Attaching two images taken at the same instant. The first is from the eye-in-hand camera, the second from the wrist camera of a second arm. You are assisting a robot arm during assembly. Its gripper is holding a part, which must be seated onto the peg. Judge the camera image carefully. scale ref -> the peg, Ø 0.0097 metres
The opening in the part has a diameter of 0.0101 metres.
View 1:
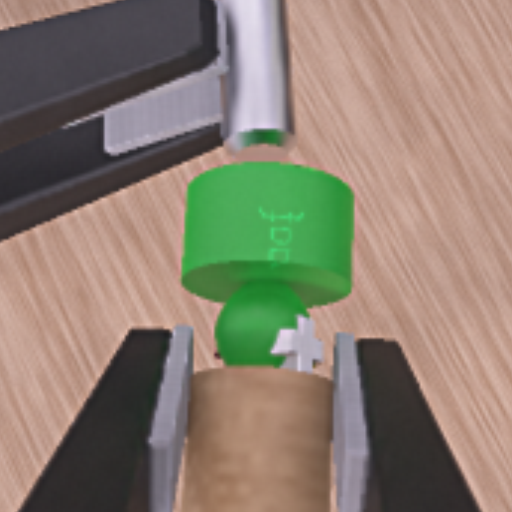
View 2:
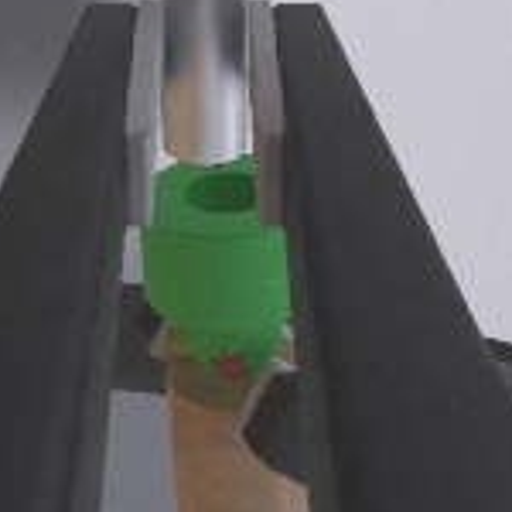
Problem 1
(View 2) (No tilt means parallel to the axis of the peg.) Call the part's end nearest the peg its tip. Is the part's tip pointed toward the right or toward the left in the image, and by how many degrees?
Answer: Toward the left, 3.1°

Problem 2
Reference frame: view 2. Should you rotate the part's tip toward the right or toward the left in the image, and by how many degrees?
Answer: Toward the right, 3.1°

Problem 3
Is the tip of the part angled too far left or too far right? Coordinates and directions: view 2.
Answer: Too far left

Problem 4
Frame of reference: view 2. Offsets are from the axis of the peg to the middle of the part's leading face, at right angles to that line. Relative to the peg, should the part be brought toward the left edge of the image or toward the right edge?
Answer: It should be brought toward the left edge.

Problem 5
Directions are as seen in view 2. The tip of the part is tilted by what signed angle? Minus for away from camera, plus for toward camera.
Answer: -5.0°

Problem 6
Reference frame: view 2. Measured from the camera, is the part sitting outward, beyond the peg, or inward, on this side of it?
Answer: Outward
